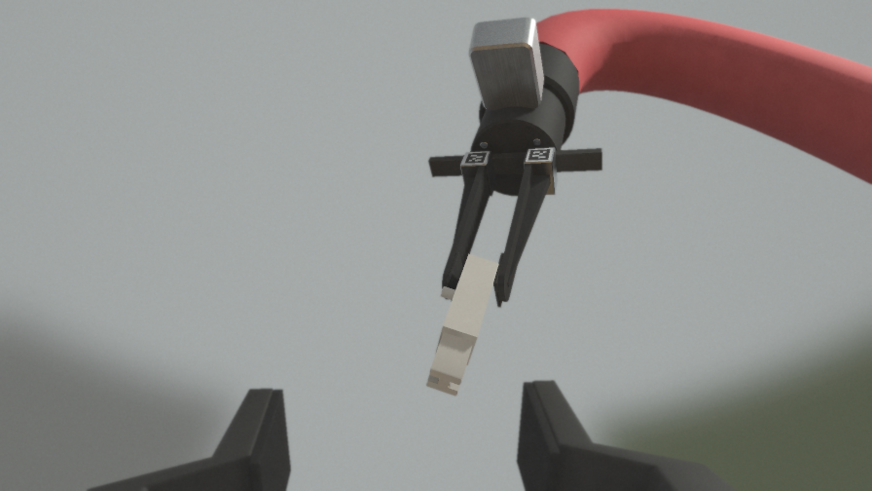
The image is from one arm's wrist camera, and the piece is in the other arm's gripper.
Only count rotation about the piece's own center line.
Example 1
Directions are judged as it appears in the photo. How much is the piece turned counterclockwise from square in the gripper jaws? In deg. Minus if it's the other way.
-22
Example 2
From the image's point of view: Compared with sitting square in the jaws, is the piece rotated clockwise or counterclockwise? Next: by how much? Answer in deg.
clockwise, 22°
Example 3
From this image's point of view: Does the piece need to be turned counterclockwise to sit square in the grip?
yes
